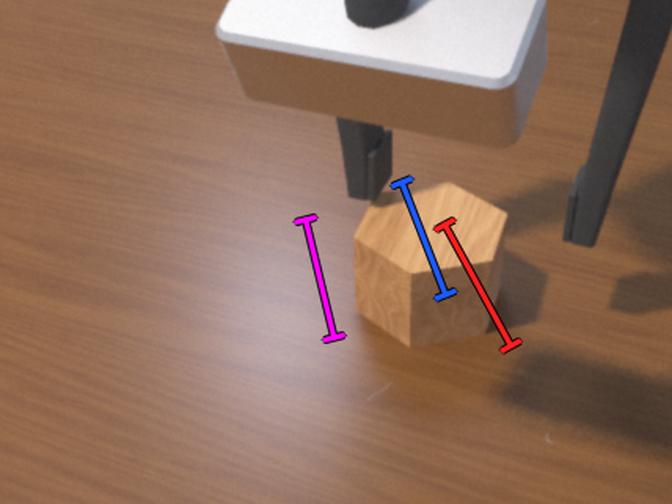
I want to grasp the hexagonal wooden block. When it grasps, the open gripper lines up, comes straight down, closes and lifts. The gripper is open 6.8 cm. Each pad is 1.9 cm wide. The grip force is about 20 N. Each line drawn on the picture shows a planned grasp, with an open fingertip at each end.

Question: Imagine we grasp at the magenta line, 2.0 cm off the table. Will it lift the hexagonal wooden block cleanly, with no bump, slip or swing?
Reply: No.
